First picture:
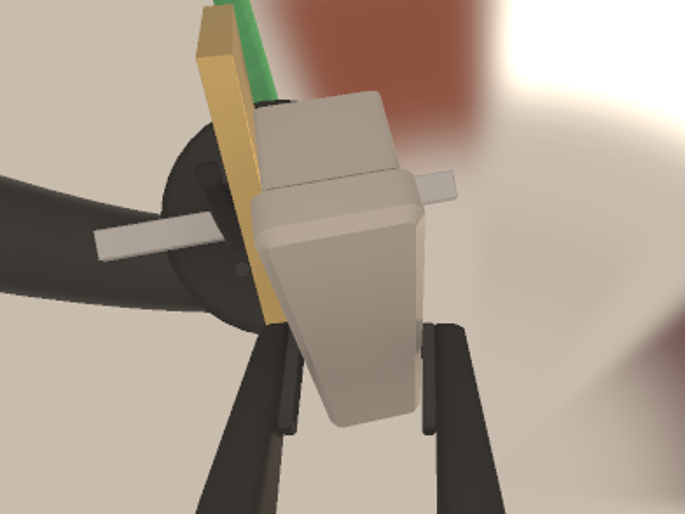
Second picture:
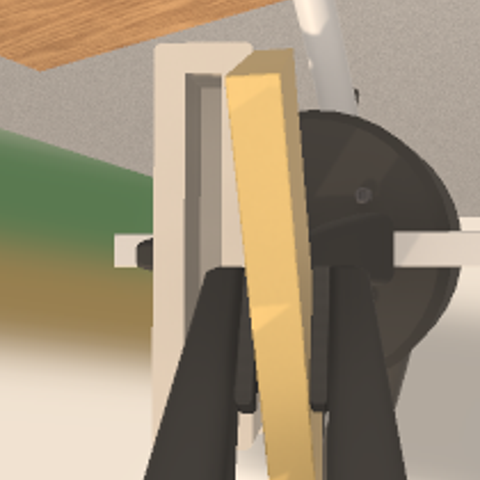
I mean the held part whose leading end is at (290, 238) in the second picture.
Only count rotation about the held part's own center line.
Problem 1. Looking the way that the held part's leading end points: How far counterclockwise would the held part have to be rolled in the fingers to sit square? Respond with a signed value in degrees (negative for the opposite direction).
-3

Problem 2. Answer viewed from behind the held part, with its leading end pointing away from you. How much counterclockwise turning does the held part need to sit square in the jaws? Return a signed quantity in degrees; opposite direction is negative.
-3

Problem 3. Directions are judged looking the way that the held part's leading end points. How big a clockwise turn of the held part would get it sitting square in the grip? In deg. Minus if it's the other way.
3

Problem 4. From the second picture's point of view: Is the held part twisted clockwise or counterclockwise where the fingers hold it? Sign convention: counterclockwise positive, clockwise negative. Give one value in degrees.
3
